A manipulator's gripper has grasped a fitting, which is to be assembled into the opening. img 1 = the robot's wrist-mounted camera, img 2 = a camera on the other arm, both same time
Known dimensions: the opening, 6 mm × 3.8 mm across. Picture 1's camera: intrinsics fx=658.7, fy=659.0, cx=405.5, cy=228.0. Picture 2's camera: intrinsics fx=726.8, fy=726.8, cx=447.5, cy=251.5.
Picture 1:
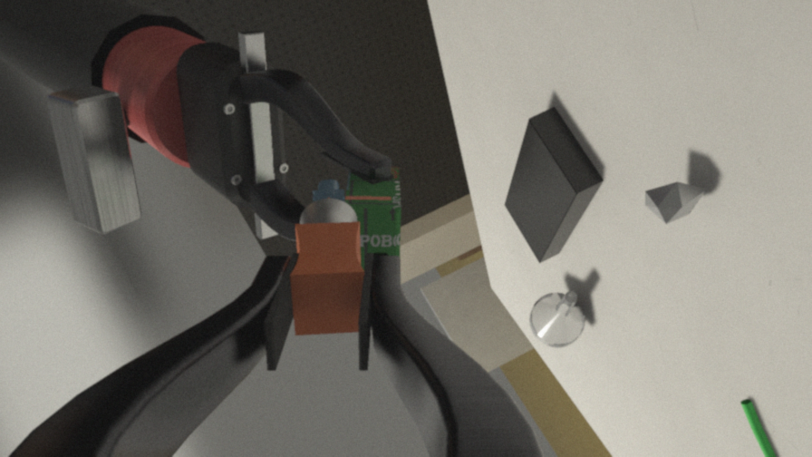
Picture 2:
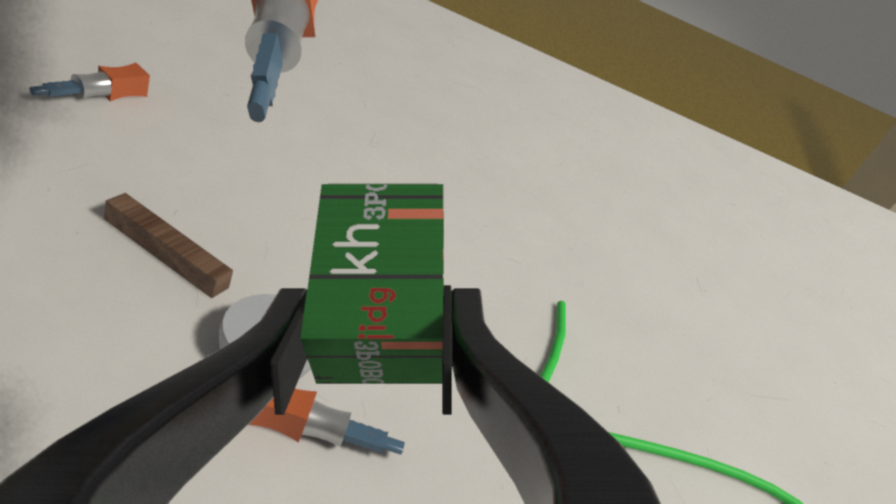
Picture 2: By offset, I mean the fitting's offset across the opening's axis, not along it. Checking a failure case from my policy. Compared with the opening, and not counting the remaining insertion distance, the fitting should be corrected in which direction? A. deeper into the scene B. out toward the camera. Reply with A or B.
A
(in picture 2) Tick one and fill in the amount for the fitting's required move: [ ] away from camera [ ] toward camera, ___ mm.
Away from camera, 8 mm
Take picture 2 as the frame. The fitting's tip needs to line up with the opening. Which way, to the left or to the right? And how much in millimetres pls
35 mm right
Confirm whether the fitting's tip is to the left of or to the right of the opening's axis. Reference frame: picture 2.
left
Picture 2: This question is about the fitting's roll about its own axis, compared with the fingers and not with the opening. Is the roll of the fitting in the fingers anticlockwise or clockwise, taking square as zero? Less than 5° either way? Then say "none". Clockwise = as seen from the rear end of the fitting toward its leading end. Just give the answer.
none
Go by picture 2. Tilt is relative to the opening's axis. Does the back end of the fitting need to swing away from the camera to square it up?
No
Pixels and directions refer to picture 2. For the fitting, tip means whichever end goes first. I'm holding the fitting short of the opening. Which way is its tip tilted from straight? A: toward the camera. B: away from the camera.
A
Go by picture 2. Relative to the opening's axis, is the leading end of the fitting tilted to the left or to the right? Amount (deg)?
1° left
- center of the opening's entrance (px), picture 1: (380, 257)
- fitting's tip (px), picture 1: (328, 185)
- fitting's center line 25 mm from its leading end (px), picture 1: (328, 223)
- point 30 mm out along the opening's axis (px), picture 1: (380, 307)
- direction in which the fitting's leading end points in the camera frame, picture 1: [-0.11, -0.45, 0.89]
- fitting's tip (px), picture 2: (256, 112)
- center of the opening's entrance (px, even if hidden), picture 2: (409, 214)
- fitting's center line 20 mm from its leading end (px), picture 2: (270, 57)
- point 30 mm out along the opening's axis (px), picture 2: (413, 118)
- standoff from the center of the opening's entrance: 16 mm
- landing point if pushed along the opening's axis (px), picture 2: (243, 168)
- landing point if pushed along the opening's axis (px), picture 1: (332, 164)
